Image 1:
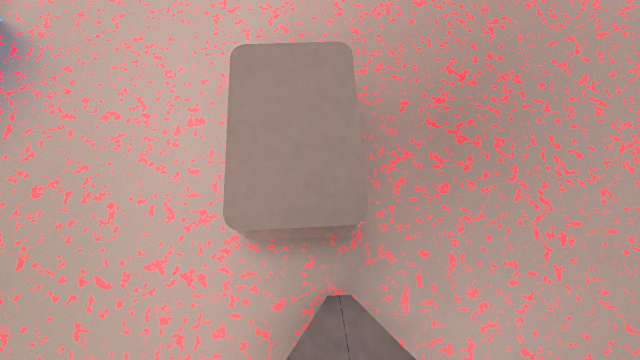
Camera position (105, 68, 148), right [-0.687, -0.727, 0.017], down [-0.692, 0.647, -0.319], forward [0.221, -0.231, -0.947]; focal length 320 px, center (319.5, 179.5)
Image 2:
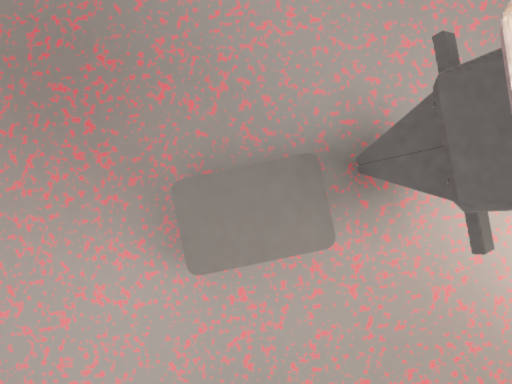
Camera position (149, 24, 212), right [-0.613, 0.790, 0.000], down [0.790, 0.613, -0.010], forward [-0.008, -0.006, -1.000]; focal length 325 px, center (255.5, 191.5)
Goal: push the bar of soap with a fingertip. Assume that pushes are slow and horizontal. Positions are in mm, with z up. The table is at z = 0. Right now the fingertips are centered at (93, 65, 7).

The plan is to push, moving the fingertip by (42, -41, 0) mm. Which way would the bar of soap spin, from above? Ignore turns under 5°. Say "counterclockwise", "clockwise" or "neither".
counterclockwise

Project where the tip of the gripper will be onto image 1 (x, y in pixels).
(339, 171)

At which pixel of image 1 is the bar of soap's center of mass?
(295, 139)

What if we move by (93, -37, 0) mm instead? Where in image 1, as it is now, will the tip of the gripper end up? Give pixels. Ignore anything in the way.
(261, 105)
